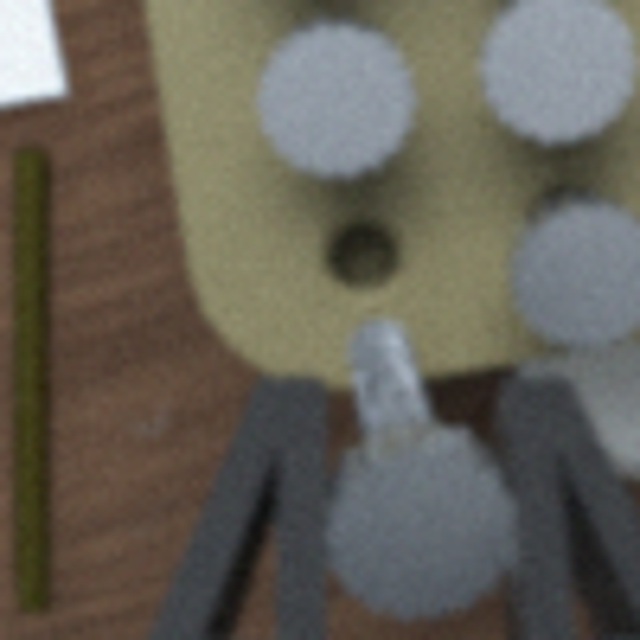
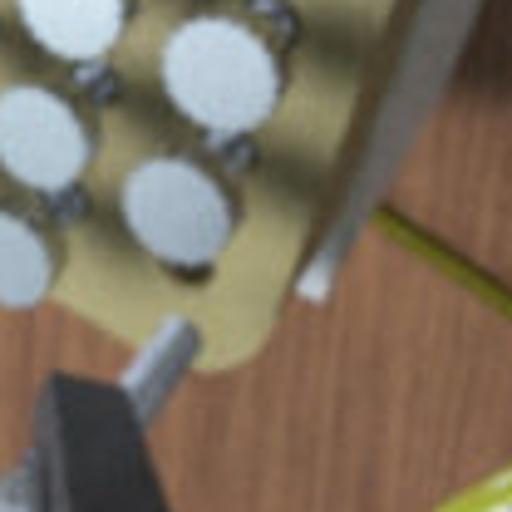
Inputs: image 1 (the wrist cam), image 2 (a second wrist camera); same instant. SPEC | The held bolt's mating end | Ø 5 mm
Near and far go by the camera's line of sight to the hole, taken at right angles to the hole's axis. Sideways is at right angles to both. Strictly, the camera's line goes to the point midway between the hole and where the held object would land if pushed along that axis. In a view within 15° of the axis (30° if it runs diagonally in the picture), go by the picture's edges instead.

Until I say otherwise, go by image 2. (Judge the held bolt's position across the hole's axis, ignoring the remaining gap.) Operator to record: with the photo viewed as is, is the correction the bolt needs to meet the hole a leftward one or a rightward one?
Leftward

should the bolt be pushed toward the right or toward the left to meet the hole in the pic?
toward the left
